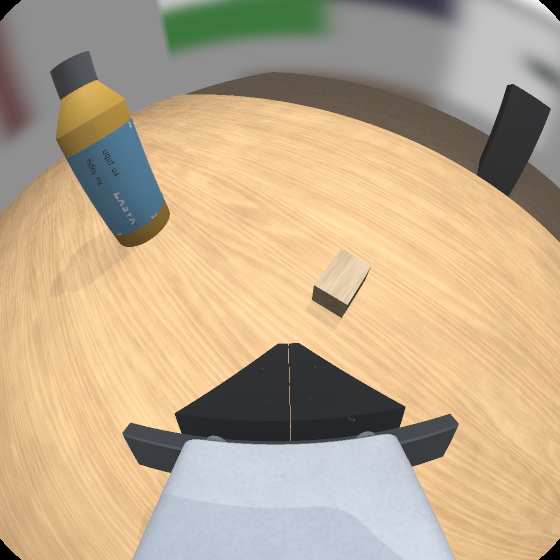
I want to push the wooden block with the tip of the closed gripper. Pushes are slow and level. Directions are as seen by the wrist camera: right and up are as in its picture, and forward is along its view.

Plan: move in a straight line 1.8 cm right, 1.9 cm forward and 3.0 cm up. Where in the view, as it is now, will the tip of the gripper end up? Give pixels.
(320, 290)

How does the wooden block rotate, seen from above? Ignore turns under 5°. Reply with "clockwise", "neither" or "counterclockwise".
clockwise

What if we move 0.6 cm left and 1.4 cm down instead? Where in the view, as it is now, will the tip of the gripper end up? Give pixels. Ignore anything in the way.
(275, 381)
